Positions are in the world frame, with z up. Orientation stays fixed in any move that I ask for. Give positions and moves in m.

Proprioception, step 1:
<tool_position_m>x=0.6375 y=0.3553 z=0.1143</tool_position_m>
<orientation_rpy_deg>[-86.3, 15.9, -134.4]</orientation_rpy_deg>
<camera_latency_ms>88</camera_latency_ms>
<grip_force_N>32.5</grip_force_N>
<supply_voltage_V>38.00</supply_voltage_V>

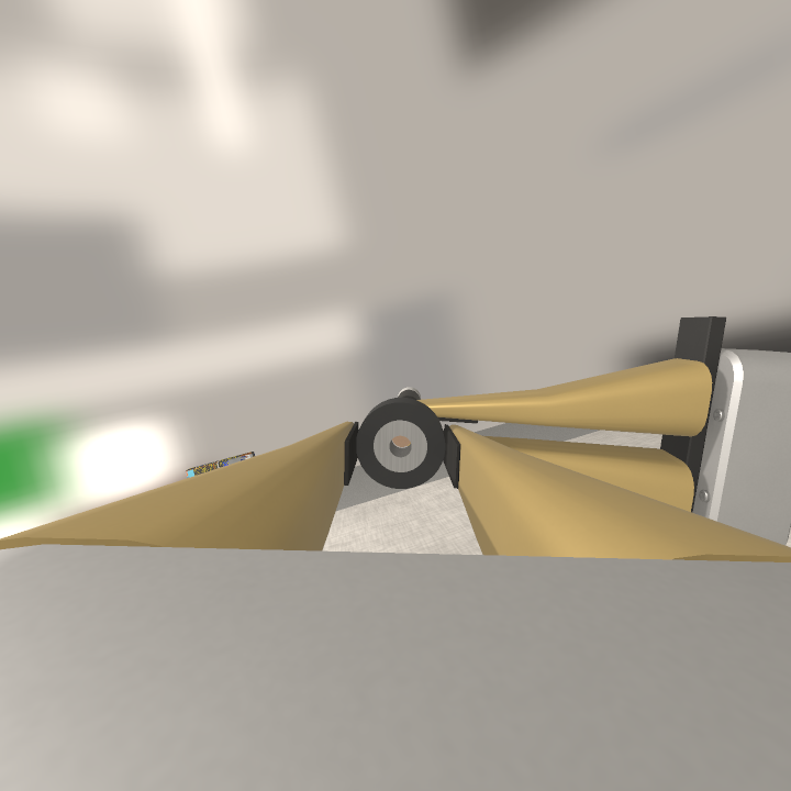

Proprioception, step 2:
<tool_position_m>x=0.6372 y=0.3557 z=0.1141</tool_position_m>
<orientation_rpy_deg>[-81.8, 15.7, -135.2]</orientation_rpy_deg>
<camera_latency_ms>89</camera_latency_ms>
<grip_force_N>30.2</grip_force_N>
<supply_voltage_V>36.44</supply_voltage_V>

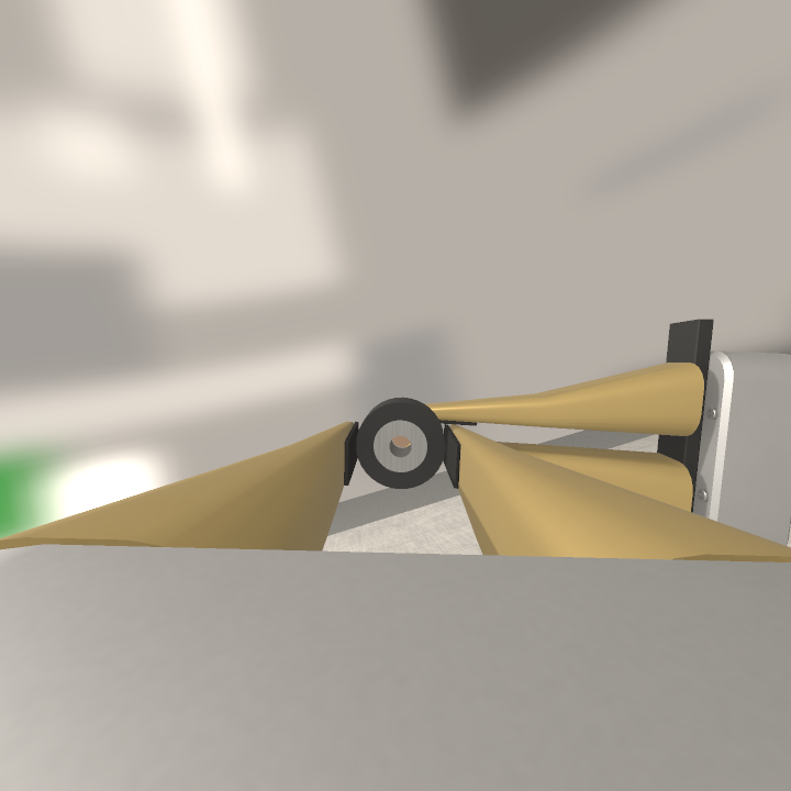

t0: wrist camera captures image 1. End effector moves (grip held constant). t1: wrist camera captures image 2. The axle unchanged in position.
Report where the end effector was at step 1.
x=0.6375 y=0.3553 z=0.1143

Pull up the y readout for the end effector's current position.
0.3557
